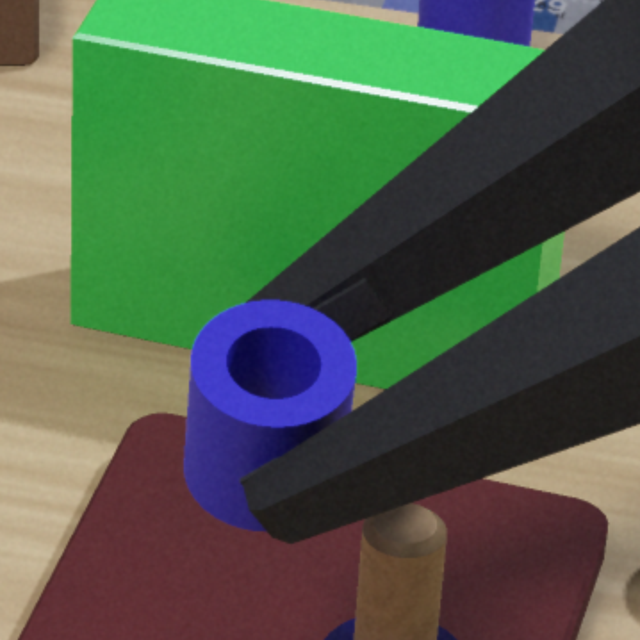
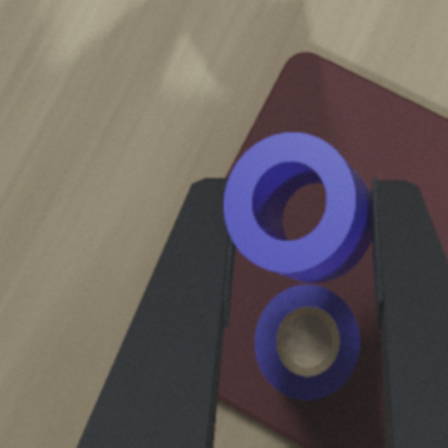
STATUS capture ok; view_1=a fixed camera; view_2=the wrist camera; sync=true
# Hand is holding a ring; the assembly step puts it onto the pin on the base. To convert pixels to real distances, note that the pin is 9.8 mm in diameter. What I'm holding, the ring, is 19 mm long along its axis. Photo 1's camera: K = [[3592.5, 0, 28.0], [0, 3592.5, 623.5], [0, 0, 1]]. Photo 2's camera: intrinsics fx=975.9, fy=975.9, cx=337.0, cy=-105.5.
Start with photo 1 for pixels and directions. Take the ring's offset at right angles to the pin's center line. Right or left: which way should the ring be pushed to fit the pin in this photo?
It should be pushed to the right.
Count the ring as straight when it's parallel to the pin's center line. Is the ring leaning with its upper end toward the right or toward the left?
Its upper end is leaning toward the right.
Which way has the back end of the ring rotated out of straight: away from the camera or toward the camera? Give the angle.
Toward the camera, 12°
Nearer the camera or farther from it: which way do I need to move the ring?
Farther from it.
